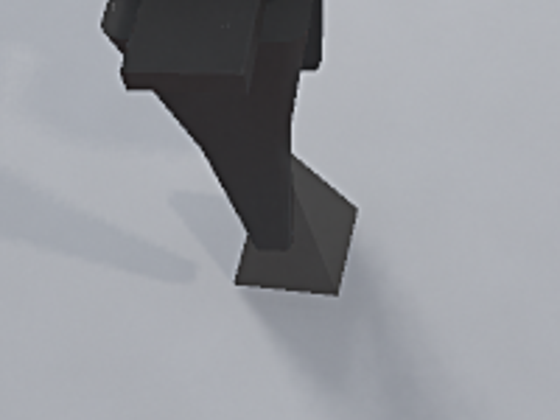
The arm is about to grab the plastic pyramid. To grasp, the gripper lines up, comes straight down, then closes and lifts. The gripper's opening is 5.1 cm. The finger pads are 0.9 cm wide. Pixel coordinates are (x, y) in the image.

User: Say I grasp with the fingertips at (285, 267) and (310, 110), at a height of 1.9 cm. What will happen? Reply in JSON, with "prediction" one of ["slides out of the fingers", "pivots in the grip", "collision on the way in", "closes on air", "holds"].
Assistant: {"prediction": "holds"}
